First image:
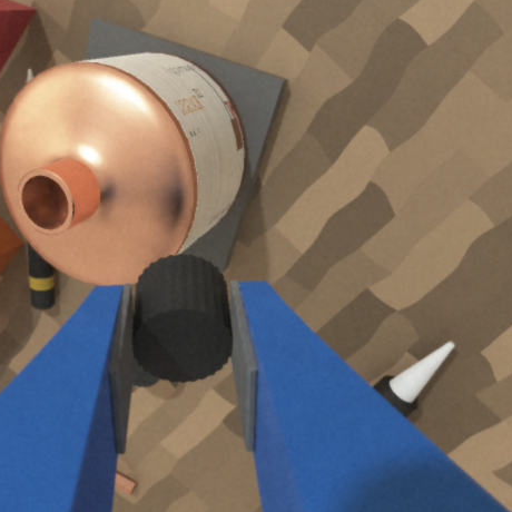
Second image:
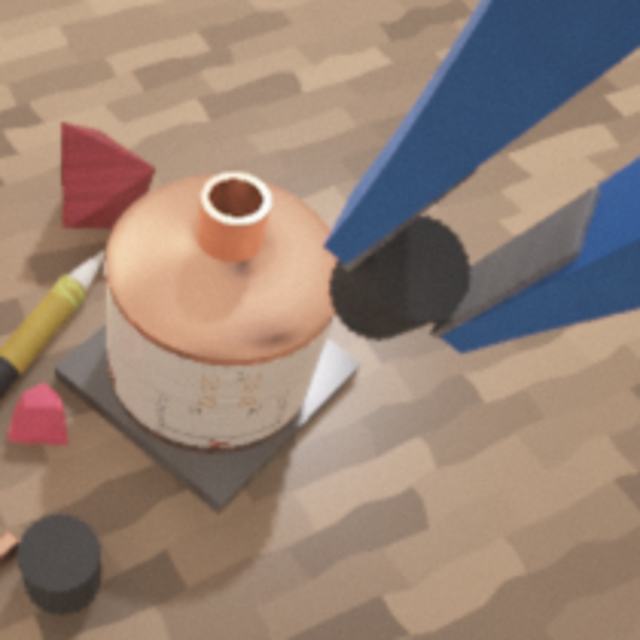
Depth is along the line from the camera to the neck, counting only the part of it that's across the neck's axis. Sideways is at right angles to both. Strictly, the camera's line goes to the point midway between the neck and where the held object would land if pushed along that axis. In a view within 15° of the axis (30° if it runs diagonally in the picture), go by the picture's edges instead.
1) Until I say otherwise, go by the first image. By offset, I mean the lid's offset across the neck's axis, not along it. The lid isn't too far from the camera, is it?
No, it isn't.
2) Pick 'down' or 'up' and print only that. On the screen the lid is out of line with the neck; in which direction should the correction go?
up
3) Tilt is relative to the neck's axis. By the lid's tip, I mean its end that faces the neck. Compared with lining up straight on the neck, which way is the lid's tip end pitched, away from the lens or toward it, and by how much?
Away from the lens, 11°
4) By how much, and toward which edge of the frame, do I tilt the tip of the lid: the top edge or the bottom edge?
26° toward the bottom edge
